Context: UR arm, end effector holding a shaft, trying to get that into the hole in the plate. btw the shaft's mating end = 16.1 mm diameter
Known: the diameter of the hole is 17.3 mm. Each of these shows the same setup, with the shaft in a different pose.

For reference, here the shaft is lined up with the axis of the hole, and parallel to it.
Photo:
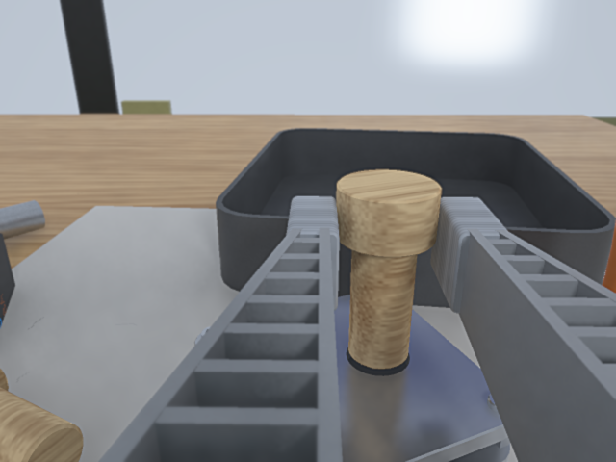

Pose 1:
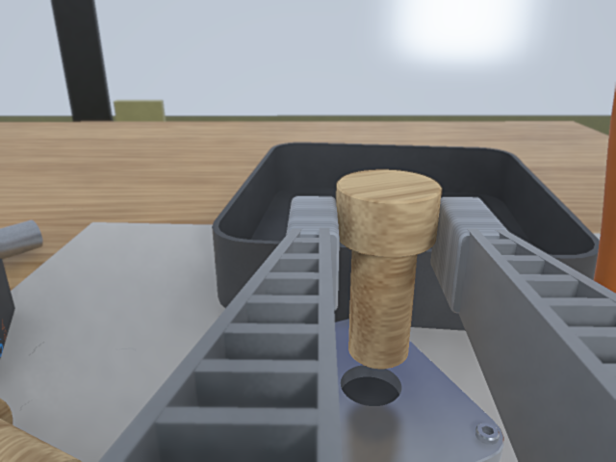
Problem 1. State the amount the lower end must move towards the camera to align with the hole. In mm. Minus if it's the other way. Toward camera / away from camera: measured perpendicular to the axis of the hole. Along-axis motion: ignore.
-1
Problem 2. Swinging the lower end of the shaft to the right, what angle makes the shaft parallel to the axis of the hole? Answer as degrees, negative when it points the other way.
0
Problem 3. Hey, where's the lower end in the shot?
(378, 351)

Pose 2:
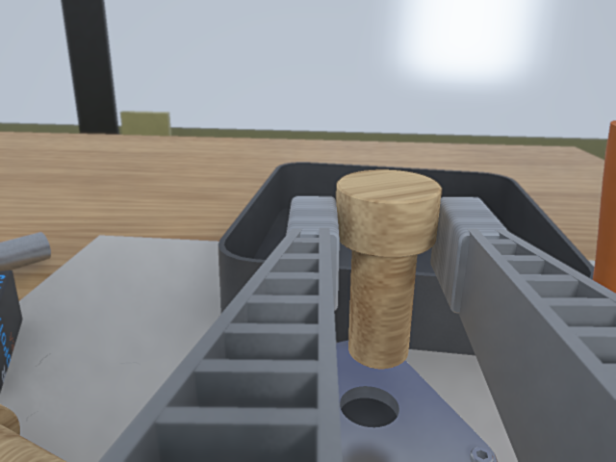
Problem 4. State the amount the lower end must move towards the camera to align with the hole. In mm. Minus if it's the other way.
-2
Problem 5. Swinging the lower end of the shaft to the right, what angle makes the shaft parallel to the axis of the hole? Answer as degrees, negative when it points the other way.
-1
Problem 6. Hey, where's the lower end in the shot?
(378, 351)
